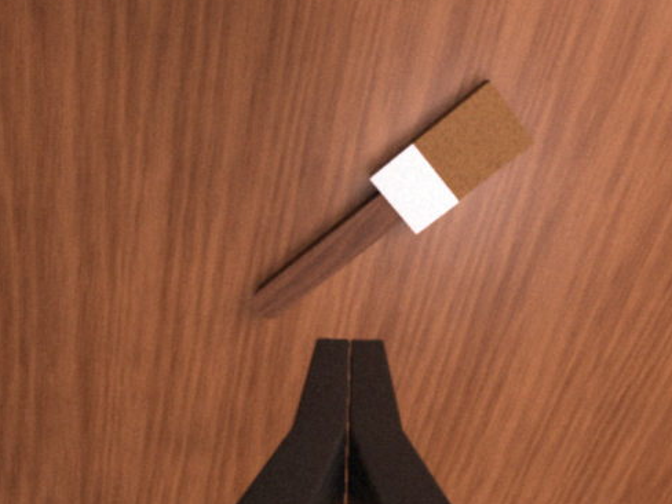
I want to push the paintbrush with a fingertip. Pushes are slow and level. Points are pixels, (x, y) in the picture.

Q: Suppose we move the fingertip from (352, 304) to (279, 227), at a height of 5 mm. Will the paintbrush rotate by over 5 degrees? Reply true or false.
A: true
